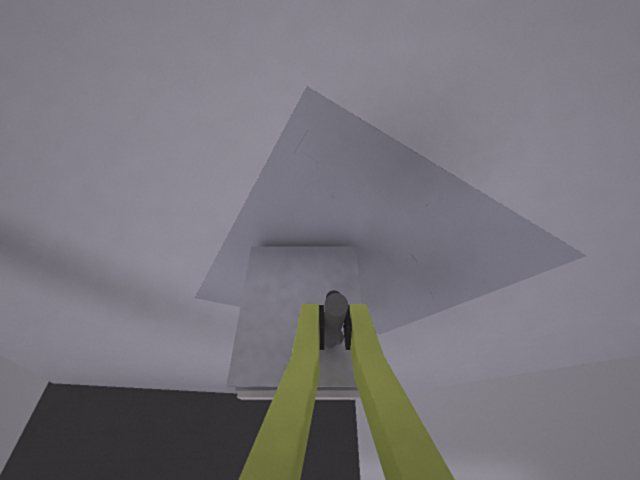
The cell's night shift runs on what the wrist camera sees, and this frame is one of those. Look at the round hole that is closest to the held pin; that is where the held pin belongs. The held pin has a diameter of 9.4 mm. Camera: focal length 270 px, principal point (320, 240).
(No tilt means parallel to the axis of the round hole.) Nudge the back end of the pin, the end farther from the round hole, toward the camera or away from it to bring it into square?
Away from it
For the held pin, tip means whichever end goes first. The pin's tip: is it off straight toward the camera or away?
Away, by 5°.
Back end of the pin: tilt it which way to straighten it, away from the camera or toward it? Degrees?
Away from the camera, 5°
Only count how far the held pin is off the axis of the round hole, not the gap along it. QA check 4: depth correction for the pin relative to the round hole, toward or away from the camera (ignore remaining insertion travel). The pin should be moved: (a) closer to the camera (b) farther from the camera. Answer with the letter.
b
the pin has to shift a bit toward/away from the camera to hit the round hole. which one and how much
away, 2.9 mm
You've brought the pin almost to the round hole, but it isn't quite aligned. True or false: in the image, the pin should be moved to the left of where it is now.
False
